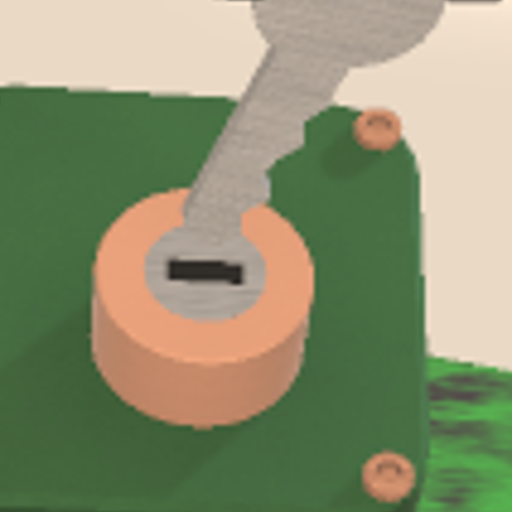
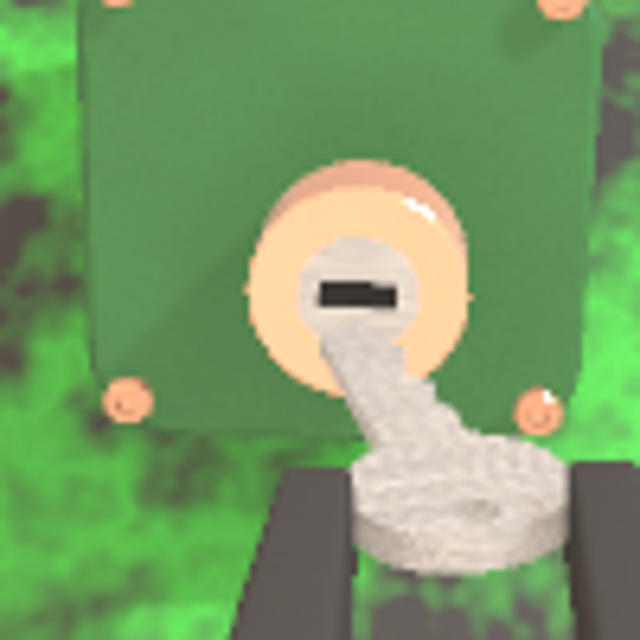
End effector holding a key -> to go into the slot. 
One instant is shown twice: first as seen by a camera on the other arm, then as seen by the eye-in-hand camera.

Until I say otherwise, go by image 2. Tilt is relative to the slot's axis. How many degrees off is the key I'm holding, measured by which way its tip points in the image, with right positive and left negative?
-15°
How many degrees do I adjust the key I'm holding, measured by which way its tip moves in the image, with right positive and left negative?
15°
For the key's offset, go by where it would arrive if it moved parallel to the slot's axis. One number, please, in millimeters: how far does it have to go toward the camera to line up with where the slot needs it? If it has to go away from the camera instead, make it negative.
+1.4 mm
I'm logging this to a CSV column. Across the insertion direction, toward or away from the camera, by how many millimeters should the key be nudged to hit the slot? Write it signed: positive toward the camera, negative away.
1.4
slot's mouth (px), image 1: [205, 271]
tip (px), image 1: [208, 235]
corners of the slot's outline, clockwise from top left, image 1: [166, 258], [244, 263], [244, 284], [165, 280]
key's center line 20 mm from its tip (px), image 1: [270, 128]
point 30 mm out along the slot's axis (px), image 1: [225, 103]
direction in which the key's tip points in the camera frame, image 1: [-0.34, 0.50, 0.80]
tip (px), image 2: [352, 331]
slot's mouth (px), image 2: [358, 295]
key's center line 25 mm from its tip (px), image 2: [407, 418]
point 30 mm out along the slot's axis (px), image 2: [344, 392]
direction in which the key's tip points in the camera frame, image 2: [-0.27, -0.29, 0.92]
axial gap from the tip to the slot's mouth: 8.6 mm
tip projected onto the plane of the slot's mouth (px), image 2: [356, 306]
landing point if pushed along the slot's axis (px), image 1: [203, 281]
